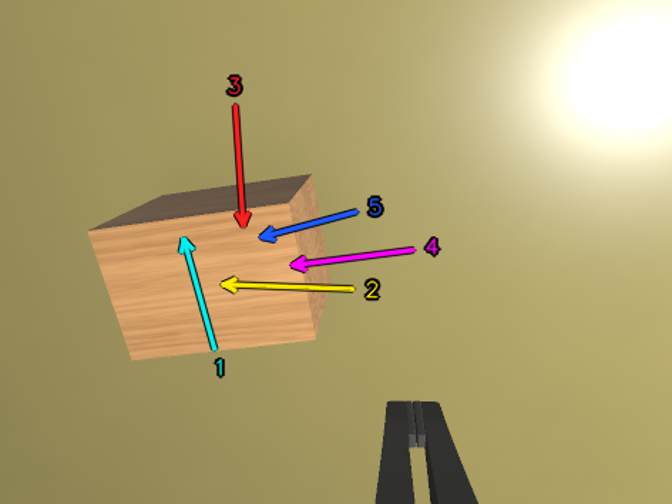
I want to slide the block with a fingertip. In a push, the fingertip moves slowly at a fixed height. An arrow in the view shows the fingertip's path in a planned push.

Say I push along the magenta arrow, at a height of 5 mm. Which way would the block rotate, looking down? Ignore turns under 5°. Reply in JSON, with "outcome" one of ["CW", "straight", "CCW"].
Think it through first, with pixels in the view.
The push goes from [412, 250] to [292, 265].
In the view, it goes mostly left.
The center of mass is at [229, 259]. Projected to the push's height, it's at [246, 240].
The push's line passes below the center of mass.
Pushing left, below the center of mass, turns it clockwise.
Answer: {"outcome": "CW"}
